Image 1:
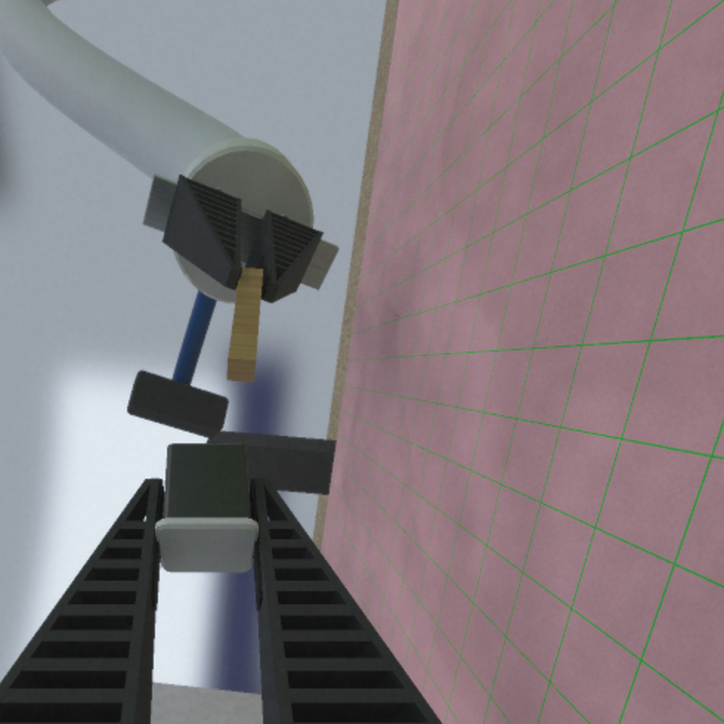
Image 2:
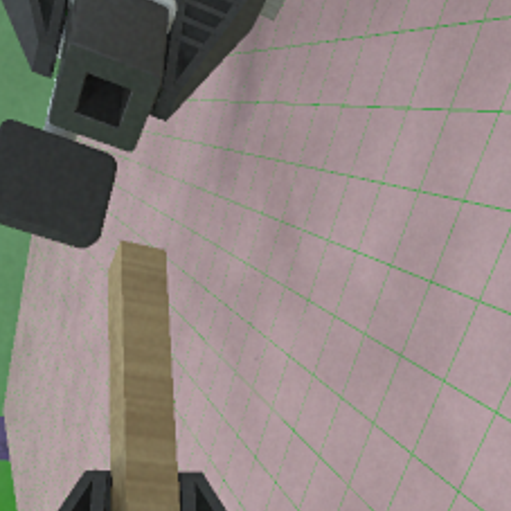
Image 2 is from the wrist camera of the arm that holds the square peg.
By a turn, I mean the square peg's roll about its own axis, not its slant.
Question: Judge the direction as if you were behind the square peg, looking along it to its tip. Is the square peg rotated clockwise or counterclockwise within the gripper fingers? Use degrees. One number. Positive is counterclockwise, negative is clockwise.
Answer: -18
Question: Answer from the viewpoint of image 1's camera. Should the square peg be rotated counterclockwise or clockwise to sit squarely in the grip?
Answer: clockwise
